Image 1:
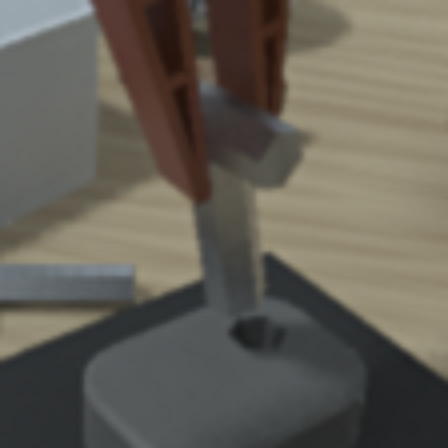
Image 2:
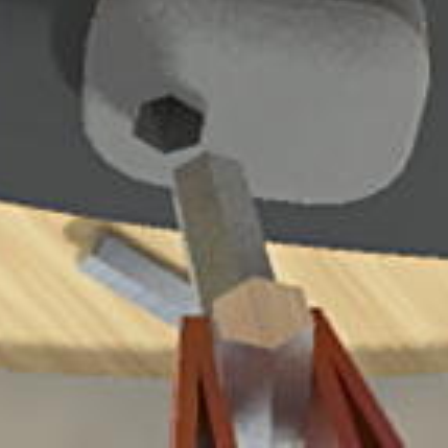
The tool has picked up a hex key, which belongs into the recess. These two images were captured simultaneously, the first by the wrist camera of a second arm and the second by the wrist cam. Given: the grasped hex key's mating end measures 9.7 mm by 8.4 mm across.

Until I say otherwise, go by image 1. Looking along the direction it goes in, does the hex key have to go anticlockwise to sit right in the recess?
No

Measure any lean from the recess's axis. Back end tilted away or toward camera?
toward

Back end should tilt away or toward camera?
away

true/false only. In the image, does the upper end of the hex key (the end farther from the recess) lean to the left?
true

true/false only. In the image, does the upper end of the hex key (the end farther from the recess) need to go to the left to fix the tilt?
false

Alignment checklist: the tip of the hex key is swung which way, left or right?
right

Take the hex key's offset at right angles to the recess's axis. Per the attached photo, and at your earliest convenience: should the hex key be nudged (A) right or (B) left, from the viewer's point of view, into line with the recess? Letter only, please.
A

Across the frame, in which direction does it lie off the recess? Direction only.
left

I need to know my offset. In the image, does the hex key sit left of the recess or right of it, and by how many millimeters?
Left of it, 3.9 mm

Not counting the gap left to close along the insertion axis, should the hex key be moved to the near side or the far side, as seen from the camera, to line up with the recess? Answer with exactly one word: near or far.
far

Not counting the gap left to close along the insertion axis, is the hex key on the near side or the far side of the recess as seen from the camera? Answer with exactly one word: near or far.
near

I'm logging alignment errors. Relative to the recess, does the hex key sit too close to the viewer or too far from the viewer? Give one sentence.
It sits too close to the viewer.
